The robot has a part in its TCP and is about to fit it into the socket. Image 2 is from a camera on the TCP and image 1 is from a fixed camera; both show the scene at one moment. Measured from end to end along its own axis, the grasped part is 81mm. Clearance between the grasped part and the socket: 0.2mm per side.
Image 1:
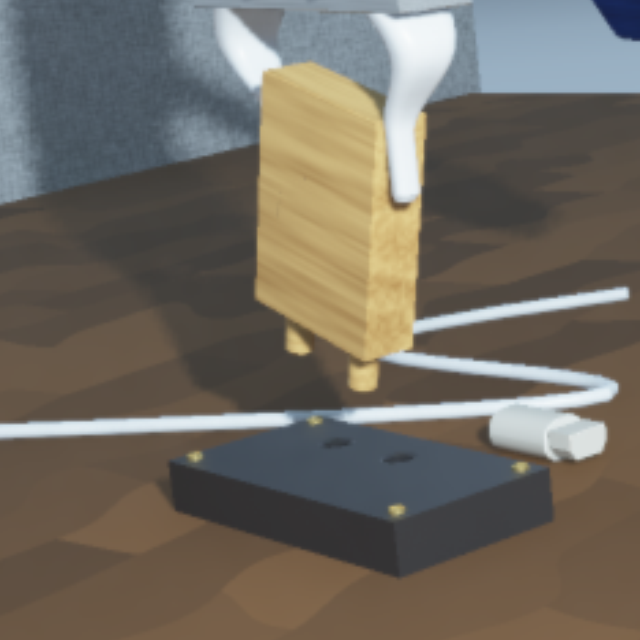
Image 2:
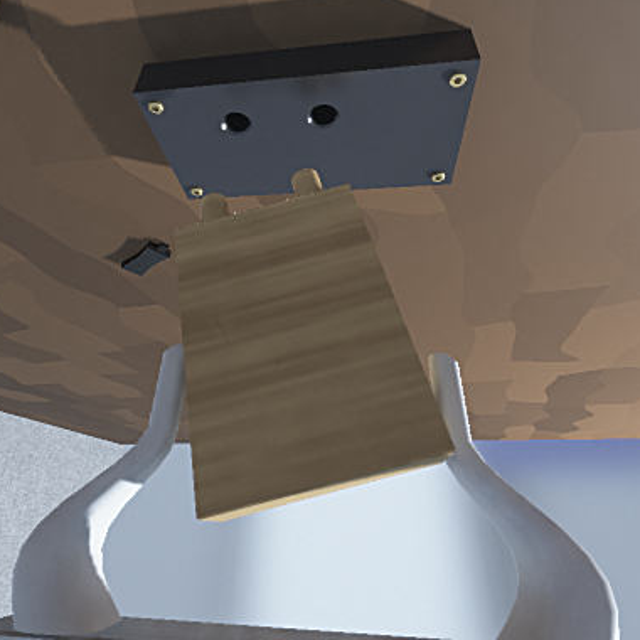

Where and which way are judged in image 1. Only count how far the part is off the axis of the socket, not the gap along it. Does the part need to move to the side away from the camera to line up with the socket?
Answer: No
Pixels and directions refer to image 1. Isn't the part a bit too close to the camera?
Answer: No
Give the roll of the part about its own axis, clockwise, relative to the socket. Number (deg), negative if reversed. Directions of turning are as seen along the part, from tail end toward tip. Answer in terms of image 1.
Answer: 0
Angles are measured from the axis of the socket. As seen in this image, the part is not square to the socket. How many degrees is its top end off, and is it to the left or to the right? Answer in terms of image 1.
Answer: 8 degrees, to the right
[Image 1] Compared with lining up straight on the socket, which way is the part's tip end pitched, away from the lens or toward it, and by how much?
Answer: Away from the lens, 12°
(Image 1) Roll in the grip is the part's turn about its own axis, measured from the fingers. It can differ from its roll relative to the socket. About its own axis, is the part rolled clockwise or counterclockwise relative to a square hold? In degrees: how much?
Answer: Counterclockwise, 7°
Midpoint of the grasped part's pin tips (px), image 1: [330, 367]
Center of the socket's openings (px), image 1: [366, 450]
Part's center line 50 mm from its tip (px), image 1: [338, 200]
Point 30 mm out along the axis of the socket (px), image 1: [355, 346]
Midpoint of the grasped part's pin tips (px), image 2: [258, 188]
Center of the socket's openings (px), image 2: [279, 120]
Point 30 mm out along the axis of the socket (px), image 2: [273, 192]
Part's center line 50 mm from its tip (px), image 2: [295, 343]
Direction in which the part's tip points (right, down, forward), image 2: [-0.21, -0.79, 0.58]
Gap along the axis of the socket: 24.3 mm
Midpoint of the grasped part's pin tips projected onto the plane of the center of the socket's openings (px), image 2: [264, 133]
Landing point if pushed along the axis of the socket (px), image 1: [340, 451]
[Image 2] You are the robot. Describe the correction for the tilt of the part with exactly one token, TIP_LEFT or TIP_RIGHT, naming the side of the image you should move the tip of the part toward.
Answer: TIP_RIGHT
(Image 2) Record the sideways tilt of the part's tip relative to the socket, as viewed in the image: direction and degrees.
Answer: Left, 15°
